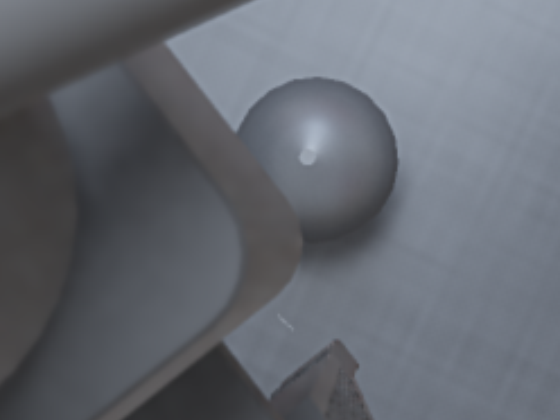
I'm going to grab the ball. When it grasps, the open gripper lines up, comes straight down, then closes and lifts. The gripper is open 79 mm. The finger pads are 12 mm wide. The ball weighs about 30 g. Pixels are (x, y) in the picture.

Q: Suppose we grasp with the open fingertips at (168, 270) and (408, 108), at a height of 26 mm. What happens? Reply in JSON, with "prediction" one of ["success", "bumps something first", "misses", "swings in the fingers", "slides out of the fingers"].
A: {"prediction": "success"}
